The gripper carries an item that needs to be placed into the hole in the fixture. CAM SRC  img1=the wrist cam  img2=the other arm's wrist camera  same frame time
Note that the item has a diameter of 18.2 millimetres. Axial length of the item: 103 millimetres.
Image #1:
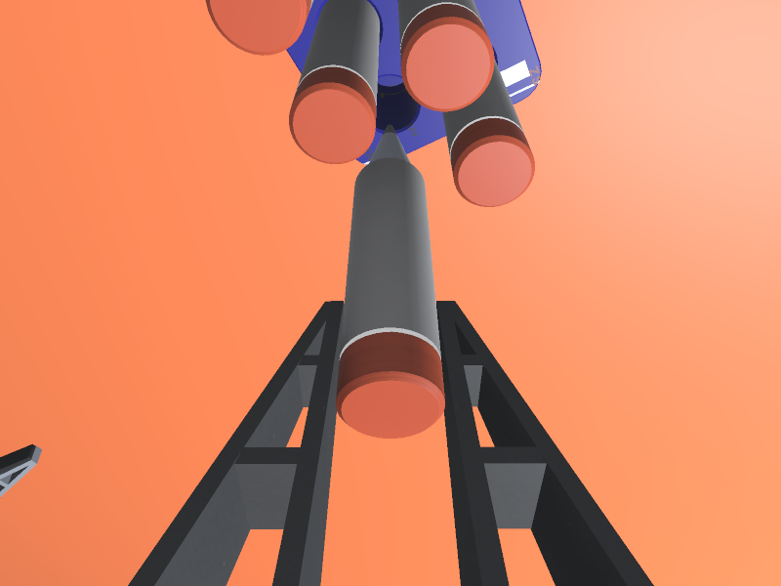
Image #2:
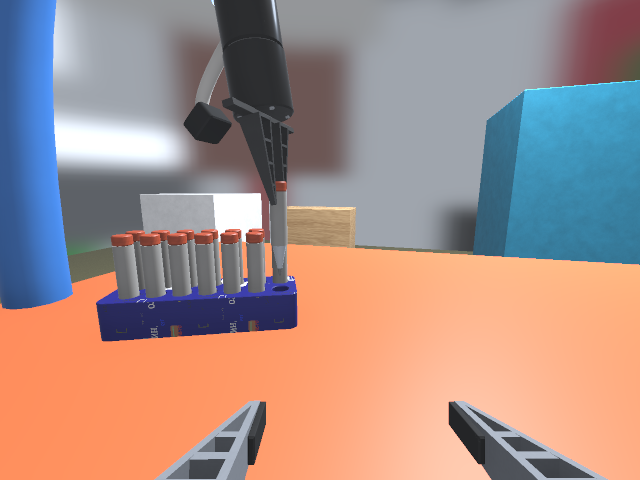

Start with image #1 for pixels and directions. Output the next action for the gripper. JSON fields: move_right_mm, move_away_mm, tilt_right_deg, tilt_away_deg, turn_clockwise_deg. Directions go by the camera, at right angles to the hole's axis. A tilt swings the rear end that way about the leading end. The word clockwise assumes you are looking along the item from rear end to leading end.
{"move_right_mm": 0.0, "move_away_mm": -0.2, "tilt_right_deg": 0, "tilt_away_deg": 0, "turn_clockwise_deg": 0}
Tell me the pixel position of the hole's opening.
(389, 105)
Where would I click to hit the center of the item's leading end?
(389, 127)
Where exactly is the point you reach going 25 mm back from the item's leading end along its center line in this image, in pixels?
(389, 169)
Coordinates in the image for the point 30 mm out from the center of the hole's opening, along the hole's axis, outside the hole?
(389, 149)
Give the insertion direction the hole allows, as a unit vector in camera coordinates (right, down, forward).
[0.00, -0.68, 0.74]
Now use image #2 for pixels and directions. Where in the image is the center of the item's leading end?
(280, 275)
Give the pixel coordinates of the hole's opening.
(280, 288)
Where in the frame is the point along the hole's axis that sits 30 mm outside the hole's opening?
(279, 262)
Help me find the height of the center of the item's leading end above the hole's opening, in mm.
15
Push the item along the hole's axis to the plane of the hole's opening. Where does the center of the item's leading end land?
(280, 288)
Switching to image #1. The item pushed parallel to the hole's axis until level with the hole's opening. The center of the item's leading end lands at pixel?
(389, 105)
